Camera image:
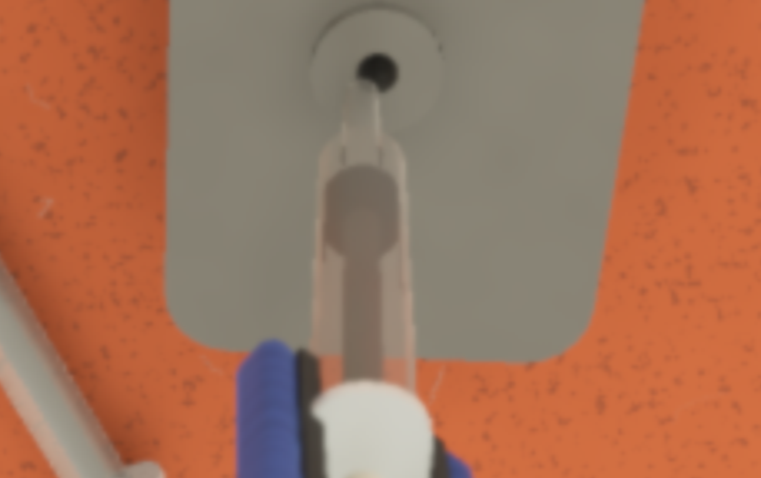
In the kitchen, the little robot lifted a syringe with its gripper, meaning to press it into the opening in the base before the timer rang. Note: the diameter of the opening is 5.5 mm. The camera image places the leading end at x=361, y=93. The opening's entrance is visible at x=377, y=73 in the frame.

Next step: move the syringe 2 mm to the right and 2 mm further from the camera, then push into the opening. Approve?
Not yet. That move goes the wrong way. Shift the syringe 2 mm to the right and 2 mm nearer to the camera. Then push it straight in.
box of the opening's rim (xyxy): [355, 53, 399, 93]
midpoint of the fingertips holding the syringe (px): x=355, y=413
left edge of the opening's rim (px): x=355, y=75
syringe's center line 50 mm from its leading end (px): x=362, y=273
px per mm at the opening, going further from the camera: 7.3
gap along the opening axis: 0 mm
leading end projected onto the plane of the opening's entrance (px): x=361, y=93
